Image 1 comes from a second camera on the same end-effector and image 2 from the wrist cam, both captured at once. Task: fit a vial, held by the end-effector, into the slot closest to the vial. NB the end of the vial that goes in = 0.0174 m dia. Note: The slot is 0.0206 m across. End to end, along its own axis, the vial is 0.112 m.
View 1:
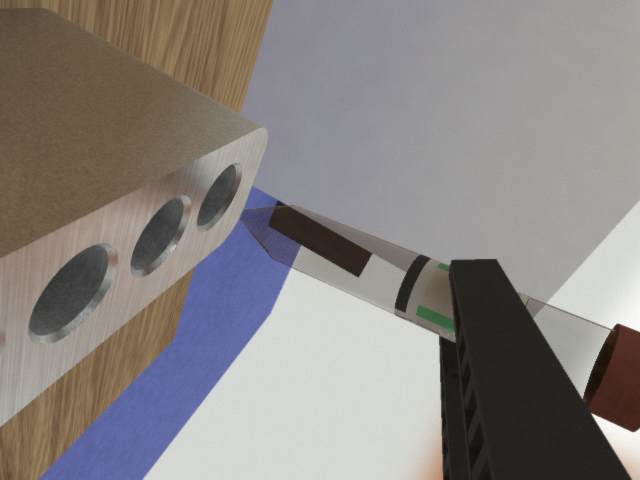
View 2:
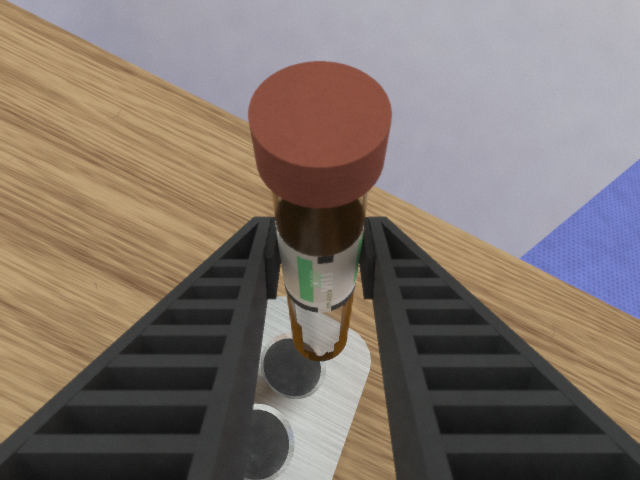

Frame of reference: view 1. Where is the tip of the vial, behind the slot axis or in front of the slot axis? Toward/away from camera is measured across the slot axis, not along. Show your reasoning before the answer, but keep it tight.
View 1: tip at [244, 215], slot at [220, 197]
View 2: tip at [320, 349], slot at [293, 364]
Let g be the gap along the axis, d the offset away from view 1's camera, and s the offset downward in view 1
s ≈ 0.9 mm
In view 1 it looks 9.0 mm out along the axis: 0.95 g + 0.31 d = 9.0
In view 2 it looks 9.4 mm out along the axis: 0.44 g + 0.84 d - 0.32 s = 9.4
Solving: g = 6.9 mm, d = 7.9 mm
Answer: behind
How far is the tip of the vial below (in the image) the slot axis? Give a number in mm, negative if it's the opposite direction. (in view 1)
0.9
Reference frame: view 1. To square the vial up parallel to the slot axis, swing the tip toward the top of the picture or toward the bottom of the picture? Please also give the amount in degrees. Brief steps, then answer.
Tip at [244, 215]
50 mm back along its center line: [390, 277]
If it were straight, that would be at [387, 297]
The difference has a component of 18.1 px toward the top of the picture
At about 3.55 px/mm, that's 18.1 / 3.55 = 5.1 mm
Its rear end leans asin(5.1 / 50) = 6° that way, so its tip points toward the bottom of the picture
Answer: 6° up
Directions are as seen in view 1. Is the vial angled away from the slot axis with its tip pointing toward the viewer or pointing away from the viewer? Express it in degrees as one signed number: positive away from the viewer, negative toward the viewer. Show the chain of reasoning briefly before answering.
If it were straight, the vial would be seen about 75° from end-on
It's seen about 57° from end-on
Its rear end leans 75 - 57 = 18° toward the viewer, so its tip points away from the viewer
Answer: 18
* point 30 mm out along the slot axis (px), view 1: [308, 248]
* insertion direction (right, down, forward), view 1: [-0.86, -0.49, 0.11]
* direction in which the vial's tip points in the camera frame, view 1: [-0.84, -0.35, 0.41]
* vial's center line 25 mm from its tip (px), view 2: [320, 323]
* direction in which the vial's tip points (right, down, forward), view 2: [0.00, 0.50, 0.87]
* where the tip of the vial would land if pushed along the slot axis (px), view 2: [313, 356]
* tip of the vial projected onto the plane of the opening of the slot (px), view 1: [226, 204]
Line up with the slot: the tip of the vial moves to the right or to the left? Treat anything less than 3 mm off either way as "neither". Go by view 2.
left
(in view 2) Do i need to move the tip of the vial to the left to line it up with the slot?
yes
